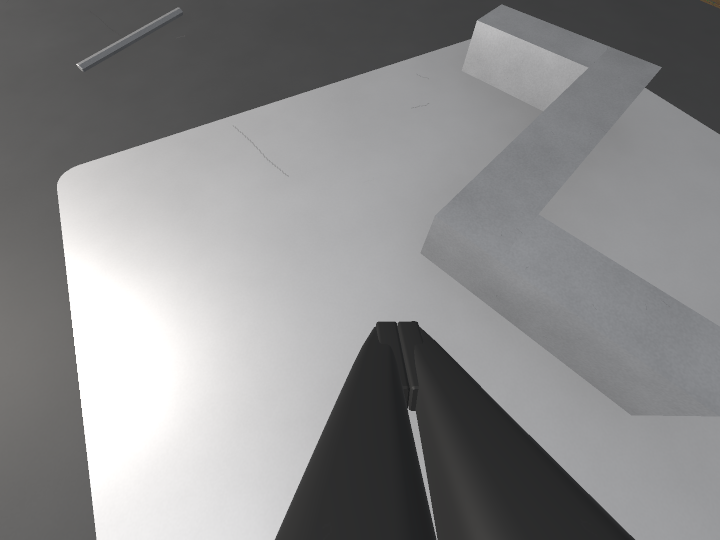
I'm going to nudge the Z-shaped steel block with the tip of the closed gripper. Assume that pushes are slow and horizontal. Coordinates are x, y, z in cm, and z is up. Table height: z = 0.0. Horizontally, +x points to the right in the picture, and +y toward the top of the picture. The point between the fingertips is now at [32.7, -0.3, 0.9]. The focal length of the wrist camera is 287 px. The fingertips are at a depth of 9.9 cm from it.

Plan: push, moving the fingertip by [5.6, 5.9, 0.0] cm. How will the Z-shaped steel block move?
It slides along with almost no turn.
